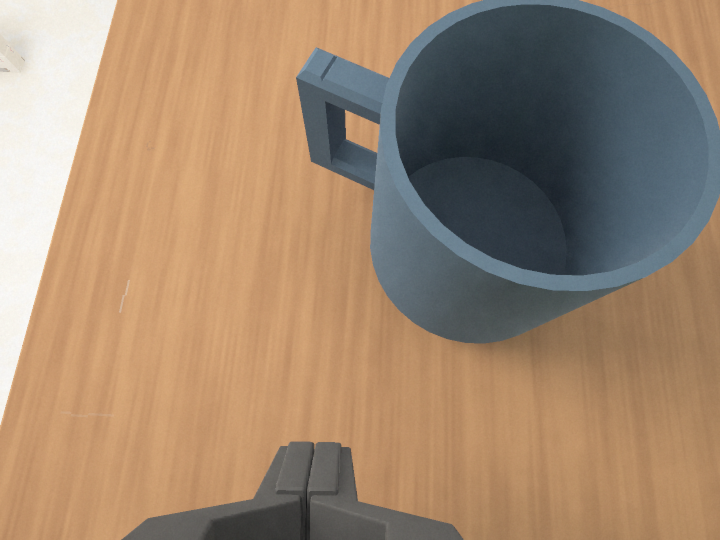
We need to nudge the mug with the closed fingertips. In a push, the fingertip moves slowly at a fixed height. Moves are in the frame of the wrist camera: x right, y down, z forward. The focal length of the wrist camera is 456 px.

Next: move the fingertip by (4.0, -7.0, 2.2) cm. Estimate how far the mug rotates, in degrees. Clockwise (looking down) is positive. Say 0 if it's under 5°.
0
